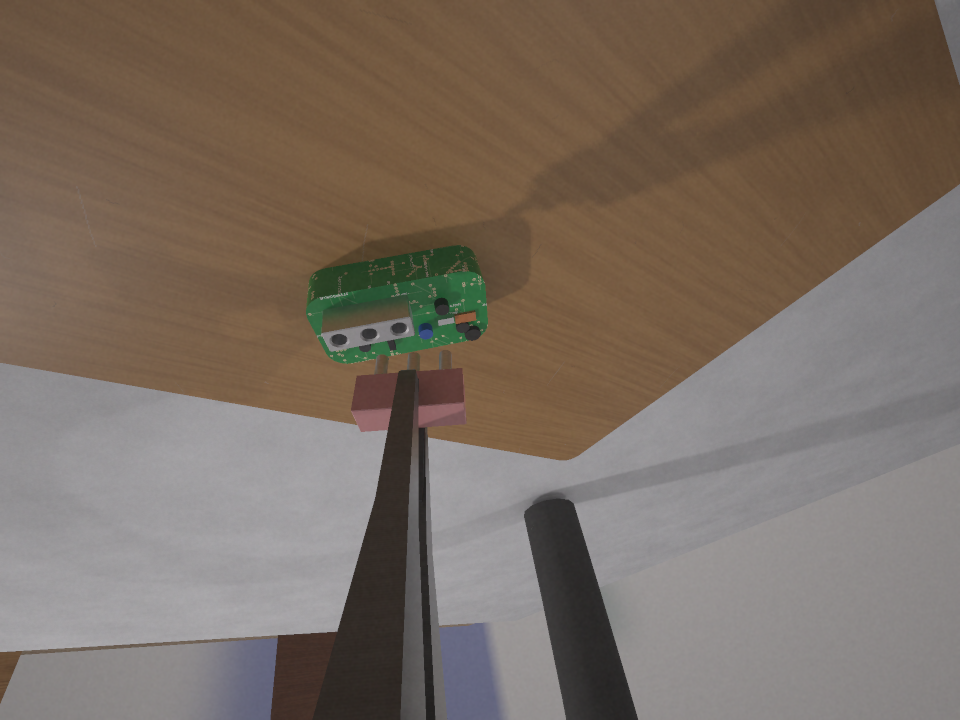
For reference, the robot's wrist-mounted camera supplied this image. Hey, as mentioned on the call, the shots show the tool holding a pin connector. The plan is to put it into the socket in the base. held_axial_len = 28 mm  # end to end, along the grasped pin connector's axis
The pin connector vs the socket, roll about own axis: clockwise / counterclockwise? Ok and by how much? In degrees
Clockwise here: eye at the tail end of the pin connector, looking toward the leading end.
2° clockwise
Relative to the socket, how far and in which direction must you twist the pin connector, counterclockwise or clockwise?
Twist it 2° counterclockwise.
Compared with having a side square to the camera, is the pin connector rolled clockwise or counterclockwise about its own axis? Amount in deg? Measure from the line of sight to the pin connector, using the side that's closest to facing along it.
11° counterclockwise
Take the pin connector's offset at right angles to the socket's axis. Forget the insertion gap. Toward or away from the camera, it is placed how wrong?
Too much toward the camera
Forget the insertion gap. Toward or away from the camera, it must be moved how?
Away from the camera
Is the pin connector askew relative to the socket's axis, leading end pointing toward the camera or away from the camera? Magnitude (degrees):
0°
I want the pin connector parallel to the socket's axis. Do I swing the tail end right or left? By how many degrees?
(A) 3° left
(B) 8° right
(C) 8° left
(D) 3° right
B
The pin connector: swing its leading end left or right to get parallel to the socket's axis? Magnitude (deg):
8° left
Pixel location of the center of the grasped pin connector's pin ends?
[414, 356]
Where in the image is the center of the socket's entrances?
[369, 335]
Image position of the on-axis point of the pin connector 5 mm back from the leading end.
[413, 366]
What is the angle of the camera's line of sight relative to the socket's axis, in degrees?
45
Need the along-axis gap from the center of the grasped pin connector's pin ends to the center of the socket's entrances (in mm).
15.0
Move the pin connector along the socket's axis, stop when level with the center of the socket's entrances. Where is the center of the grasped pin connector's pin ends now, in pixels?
[410, 328]
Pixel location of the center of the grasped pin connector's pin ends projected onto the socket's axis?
[370, 363]
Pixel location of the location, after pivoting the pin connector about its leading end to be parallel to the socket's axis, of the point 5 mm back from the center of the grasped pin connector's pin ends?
[415, 366]
